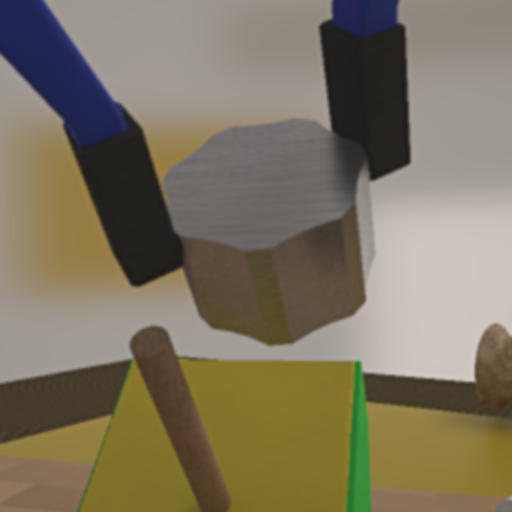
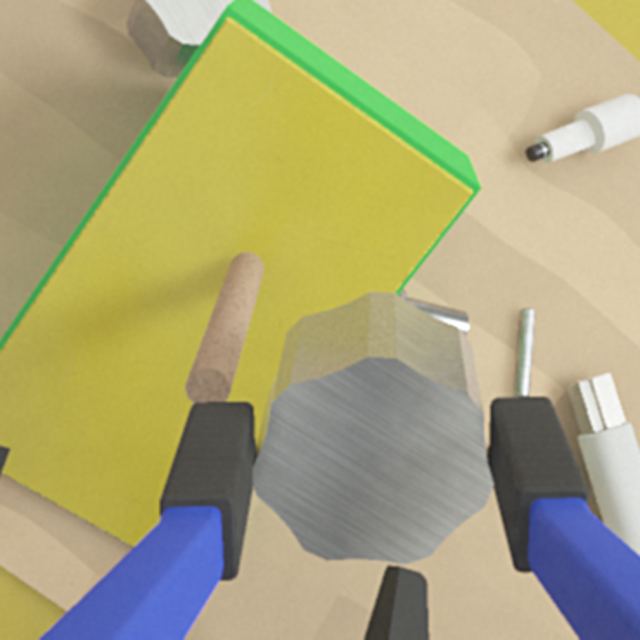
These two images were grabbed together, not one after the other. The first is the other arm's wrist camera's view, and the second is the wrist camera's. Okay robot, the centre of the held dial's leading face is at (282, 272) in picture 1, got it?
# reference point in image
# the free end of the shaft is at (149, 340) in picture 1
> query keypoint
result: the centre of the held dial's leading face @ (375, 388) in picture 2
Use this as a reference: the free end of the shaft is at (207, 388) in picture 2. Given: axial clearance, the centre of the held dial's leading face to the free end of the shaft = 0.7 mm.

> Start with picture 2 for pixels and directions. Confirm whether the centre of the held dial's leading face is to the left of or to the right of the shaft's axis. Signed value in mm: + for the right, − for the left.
26
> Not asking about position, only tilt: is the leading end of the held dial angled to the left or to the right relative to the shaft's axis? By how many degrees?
1 degree right
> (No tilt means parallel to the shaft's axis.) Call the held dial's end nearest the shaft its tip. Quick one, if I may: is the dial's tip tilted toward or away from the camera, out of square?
Toward
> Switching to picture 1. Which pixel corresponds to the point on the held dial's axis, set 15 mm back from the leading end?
(268, 209)
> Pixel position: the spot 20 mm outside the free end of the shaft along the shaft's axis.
(114, 255)
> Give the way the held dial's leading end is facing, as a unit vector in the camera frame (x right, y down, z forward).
[0.19, 0.73, 0.66]
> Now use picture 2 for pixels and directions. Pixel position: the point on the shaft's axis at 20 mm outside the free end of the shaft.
(186, 455)
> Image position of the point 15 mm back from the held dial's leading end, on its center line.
(374, 440)
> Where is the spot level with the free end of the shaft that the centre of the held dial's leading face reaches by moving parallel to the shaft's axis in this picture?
(375, 386)
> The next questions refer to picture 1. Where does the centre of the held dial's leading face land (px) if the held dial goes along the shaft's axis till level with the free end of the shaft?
(282, 275)
